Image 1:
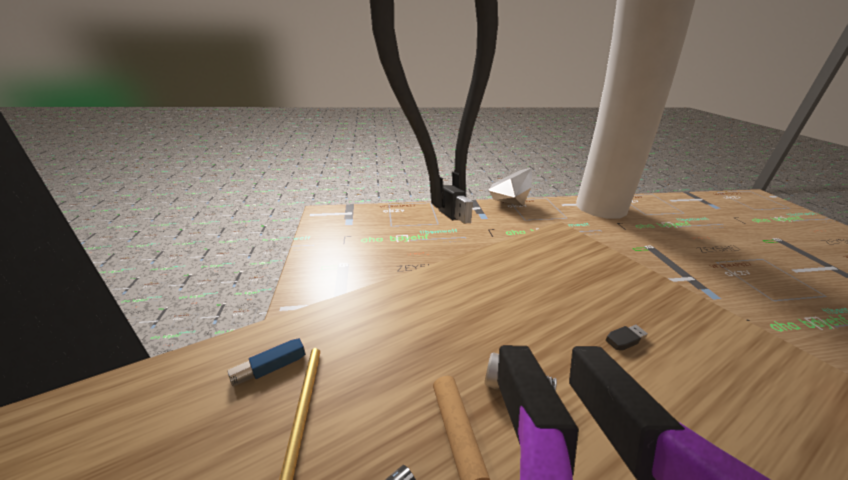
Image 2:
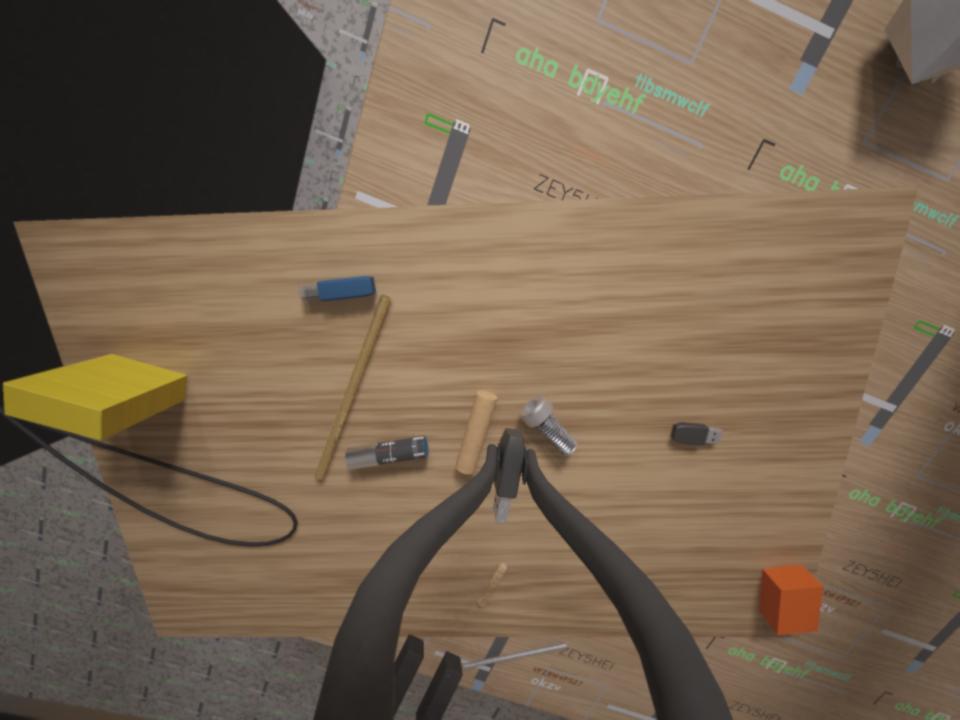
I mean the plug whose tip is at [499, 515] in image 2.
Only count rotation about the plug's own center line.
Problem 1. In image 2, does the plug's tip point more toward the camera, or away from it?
Away
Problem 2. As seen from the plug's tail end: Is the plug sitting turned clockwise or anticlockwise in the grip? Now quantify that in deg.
Anticlockwise, 8.3°
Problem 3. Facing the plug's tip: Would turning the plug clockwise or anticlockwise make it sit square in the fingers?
Anticlockwise
